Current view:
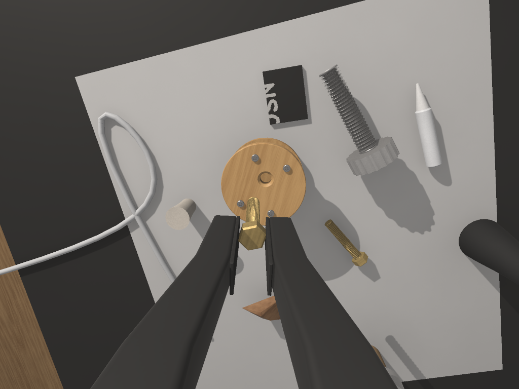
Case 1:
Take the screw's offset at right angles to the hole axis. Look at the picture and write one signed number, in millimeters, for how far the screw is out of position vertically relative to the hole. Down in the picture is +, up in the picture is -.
+2.9 mm
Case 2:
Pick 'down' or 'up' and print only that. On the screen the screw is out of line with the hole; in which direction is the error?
down
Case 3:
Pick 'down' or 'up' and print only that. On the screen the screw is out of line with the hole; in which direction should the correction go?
up
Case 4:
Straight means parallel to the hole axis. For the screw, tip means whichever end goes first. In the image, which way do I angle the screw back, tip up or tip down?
Tip down
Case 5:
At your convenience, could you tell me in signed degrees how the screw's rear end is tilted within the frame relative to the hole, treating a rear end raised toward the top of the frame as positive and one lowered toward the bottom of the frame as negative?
-2.8°
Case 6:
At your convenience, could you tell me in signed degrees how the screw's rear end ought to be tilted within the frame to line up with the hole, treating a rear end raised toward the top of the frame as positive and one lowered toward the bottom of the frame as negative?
+2.8°
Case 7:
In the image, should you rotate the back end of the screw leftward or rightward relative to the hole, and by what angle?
Leftward, 4.1°
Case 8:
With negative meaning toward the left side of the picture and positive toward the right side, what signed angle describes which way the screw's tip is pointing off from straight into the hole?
-4.1°
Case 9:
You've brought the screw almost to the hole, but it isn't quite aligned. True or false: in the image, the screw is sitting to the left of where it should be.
True
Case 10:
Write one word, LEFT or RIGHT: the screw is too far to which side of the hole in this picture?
LEFT
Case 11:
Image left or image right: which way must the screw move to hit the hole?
Image right
